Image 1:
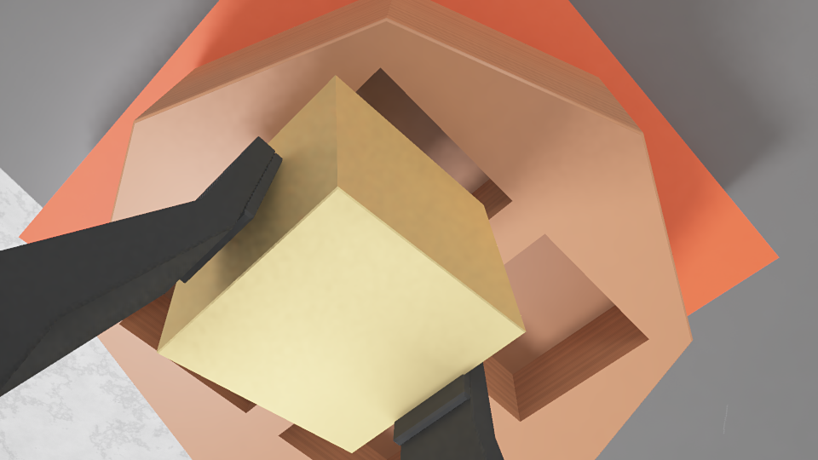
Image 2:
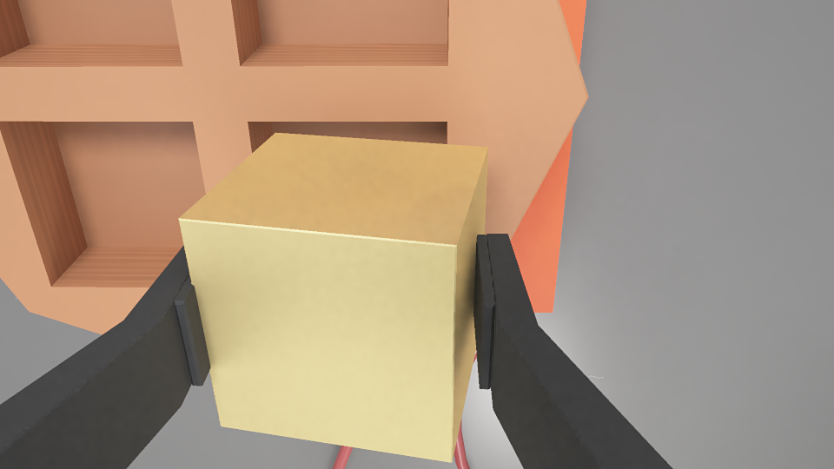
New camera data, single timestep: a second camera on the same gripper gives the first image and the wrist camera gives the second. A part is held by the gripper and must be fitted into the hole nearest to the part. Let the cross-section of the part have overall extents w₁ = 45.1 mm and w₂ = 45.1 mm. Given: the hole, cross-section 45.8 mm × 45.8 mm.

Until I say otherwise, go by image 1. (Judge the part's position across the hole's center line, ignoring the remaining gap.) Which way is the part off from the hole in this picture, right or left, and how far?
Left, 8.3 mm
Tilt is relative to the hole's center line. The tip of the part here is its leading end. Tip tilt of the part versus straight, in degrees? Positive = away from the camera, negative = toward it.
-6°
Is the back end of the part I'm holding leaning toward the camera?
No.
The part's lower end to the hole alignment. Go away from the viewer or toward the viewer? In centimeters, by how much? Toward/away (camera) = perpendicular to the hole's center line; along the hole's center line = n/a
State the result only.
away, 0.30 cm
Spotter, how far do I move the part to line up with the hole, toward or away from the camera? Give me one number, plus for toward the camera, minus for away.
-3.0 mm
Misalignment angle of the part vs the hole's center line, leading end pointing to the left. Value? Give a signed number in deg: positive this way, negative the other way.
9
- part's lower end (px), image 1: [342, 210]
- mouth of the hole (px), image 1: [381, 197]
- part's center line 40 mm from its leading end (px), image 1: [345, 340]
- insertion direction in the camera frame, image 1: [0.03, -0.48, 0.88]
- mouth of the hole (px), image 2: [352, 211]
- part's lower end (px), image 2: [382, 235]
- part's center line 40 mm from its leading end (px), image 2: [323, 346]
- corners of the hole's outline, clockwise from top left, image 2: [247, 121], [447, 121], [445, 289], [270, 288]
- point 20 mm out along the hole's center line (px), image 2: [342, 252]
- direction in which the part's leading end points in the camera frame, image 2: [0.21, -0.47, 0.86]
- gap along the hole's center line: 1.60 cm
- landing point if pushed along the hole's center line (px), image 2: [387, 203]
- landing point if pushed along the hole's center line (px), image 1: [350, 180]
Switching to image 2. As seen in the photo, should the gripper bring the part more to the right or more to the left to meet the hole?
It should bring it more to the left.
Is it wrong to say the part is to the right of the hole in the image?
No
